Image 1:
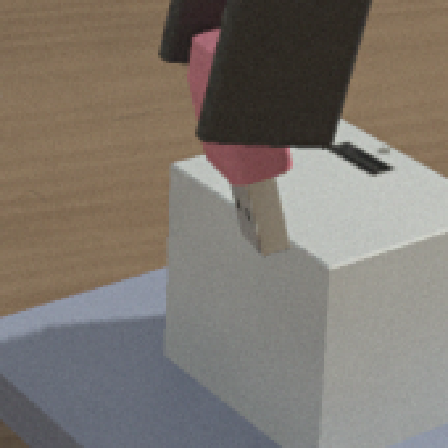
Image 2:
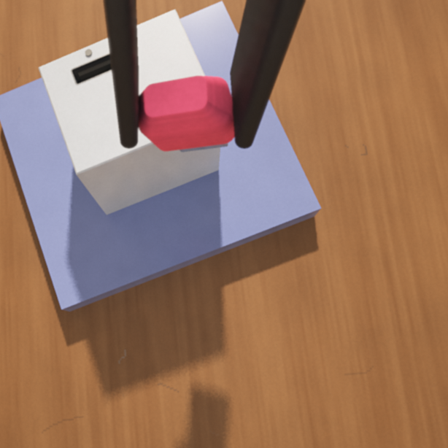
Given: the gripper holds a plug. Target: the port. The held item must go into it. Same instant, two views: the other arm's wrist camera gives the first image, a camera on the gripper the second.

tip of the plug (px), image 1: (265, 241)
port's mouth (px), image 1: (359, 158)
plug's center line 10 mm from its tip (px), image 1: (251, 177)
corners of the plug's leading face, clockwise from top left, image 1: (240, 233), (269, 224), (292, 249), (262, 258)
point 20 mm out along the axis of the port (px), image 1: (367, 44)
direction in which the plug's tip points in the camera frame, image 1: [0.20, 0.95, 0.25]
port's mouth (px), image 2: (94, 68)
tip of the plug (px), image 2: (203, 140)
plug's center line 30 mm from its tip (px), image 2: (176, 98)
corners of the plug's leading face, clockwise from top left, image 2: (180, 134), (227, 128), (228, 146), (181, 152)
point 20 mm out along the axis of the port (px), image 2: (72, 12)
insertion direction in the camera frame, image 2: [0.12, 0.16, 0.98]
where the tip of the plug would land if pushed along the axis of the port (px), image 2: (203, 145)
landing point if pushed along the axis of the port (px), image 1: (265, 256)
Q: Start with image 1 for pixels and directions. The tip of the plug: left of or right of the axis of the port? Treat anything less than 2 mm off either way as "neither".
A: left
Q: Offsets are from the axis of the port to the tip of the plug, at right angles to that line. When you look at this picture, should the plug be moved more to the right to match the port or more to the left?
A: right
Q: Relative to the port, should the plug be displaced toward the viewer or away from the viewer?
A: Away from the viewer
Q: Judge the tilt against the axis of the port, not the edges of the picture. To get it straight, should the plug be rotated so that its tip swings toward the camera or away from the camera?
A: Away from the camera
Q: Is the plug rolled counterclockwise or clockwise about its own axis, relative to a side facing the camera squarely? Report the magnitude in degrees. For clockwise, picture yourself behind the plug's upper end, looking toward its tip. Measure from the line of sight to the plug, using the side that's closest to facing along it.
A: counterclockwise, 11.6°
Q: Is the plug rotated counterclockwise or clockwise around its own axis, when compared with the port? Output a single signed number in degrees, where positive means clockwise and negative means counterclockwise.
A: 19.8
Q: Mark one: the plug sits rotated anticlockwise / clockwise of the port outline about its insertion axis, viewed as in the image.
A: clockwise
